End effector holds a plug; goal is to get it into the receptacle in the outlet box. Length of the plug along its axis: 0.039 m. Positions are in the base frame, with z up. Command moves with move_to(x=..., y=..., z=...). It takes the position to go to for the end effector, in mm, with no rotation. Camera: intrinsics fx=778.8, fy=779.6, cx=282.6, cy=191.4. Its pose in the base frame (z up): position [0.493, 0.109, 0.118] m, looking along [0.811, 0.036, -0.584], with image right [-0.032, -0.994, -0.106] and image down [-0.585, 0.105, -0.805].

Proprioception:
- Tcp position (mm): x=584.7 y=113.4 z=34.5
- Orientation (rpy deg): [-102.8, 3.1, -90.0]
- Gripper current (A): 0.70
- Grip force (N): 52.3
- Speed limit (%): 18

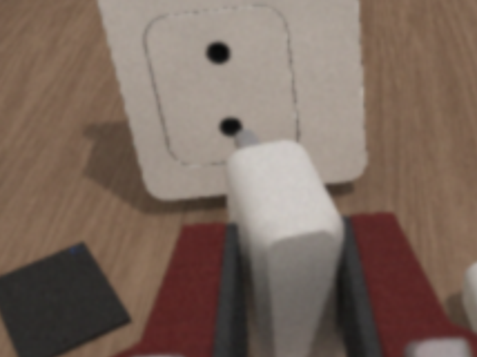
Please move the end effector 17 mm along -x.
move_to(x=567.7, y=113.4, z=34.5)
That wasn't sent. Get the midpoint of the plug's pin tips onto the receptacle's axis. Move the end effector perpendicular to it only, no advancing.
move_to(x=584.7, y=119.0, z=34.9)
